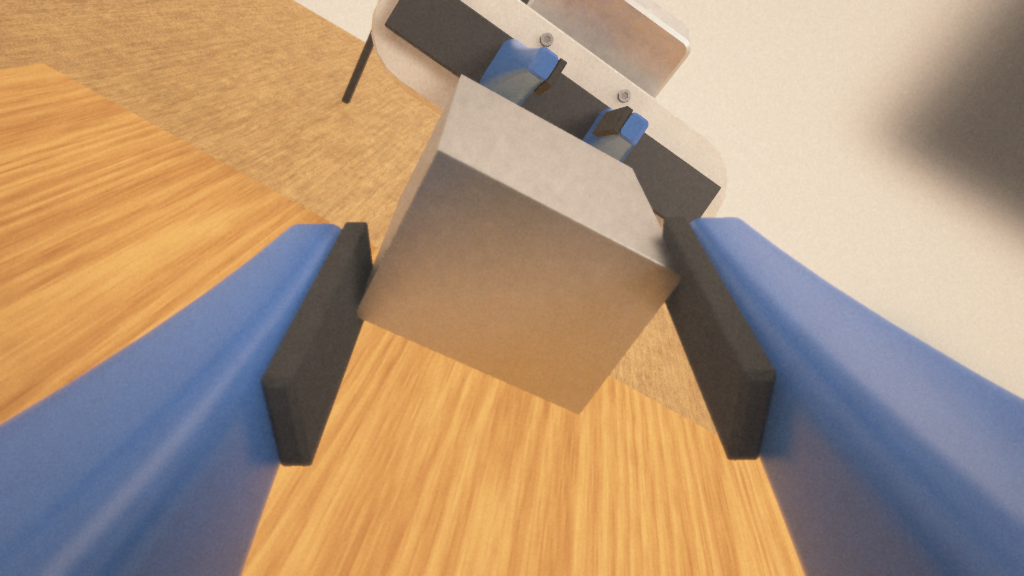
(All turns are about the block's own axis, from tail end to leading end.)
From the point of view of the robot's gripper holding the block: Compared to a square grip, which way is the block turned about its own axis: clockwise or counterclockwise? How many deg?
Clockwise, 30 degrees
